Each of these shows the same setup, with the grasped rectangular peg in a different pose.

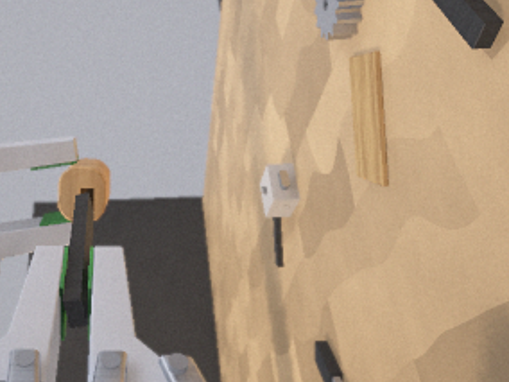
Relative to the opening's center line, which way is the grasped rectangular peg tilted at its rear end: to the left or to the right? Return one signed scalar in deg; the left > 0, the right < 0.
-4

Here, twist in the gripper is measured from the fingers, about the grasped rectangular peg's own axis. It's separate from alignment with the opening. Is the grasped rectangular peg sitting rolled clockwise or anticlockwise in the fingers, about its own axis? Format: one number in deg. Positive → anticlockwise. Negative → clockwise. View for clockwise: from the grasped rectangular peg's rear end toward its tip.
13

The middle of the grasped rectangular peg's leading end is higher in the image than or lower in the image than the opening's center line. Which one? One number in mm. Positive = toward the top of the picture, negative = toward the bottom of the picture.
0.0

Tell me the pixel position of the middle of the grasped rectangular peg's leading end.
[85, 204]

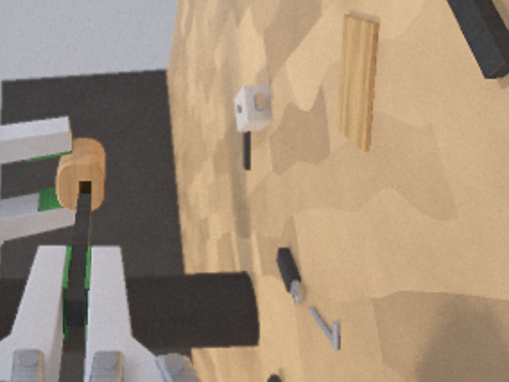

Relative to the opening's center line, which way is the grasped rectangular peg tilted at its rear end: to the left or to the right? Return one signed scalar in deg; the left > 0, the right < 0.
0

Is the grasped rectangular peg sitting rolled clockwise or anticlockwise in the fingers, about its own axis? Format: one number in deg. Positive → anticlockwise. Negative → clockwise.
0

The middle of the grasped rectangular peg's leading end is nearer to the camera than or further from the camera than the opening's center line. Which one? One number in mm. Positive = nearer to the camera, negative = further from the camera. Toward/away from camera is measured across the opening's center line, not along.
0.0

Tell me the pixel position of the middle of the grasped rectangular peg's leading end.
[84, 204]

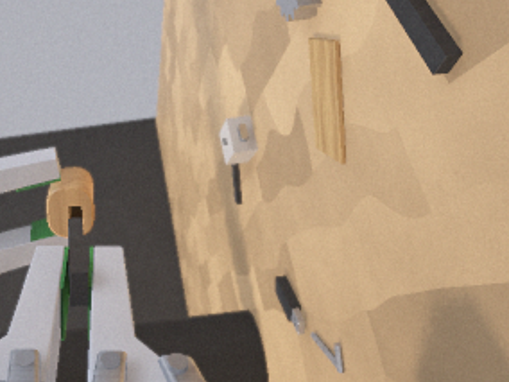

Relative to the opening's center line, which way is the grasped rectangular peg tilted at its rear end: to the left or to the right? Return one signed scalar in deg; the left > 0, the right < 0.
-2

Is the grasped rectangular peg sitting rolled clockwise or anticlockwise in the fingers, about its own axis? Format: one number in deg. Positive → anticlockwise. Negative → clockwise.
1

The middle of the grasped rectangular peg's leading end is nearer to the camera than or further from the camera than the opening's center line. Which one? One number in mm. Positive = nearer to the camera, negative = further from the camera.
0.0

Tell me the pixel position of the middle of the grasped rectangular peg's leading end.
[74, 230]

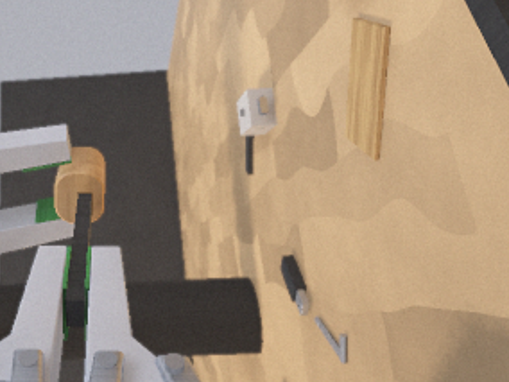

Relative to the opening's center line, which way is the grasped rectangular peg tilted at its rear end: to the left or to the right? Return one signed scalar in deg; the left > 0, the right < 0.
0

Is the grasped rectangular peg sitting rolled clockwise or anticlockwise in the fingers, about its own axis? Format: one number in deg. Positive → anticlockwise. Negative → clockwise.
0

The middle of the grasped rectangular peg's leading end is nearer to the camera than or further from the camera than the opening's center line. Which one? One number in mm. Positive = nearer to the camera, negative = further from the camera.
0.1

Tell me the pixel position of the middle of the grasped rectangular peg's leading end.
[84, 204]

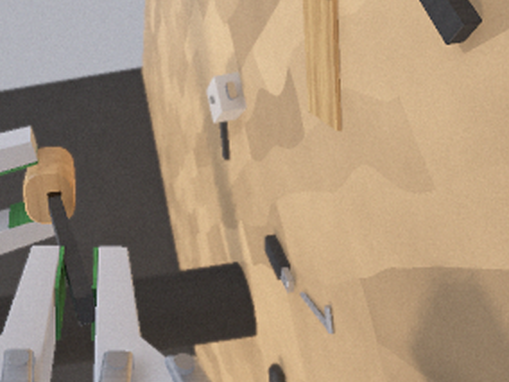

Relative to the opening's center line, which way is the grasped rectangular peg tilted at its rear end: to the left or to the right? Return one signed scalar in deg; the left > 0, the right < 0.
-10

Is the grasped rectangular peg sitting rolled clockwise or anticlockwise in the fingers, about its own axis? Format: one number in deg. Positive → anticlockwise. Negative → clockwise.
7

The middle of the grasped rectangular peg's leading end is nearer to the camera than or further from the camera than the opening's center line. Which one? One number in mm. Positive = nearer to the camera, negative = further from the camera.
-1.5

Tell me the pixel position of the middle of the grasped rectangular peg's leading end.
[55, 207]

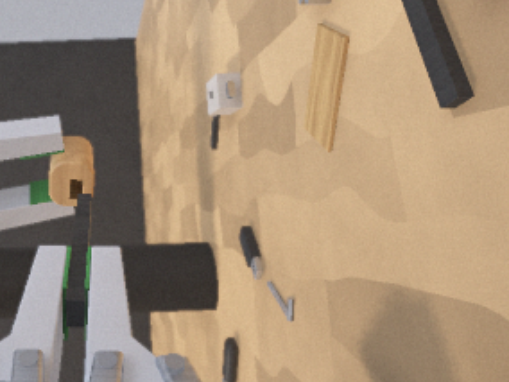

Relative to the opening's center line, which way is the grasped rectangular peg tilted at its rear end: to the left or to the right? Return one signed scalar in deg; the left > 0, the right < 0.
3

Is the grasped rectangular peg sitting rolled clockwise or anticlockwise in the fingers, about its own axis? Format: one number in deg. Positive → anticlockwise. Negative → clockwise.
0

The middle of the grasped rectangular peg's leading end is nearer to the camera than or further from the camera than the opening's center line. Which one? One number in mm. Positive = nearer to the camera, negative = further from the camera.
7.5

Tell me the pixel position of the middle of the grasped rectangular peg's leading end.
[84, 204]

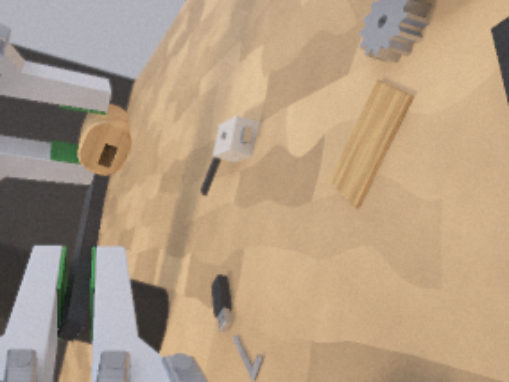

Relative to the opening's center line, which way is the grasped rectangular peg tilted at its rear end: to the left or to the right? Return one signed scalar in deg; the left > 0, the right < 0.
6

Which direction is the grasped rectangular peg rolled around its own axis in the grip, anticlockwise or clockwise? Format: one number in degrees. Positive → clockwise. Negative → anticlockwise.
21

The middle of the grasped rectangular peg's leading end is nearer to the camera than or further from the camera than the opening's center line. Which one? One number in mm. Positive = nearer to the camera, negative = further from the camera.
-5.3

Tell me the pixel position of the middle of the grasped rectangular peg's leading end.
[97, 184]

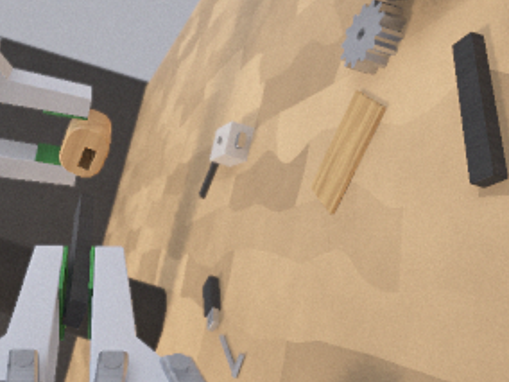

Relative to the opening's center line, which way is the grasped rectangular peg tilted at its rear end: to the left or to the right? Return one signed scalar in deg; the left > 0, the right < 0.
-2

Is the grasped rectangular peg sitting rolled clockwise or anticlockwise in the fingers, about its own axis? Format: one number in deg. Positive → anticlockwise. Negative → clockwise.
-16

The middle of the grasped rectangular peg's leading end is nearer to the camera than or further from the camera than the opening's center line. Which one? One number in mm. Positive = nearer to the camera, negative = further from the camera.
-7.7

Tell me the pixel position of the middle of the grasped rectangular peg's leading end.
[84, 203]
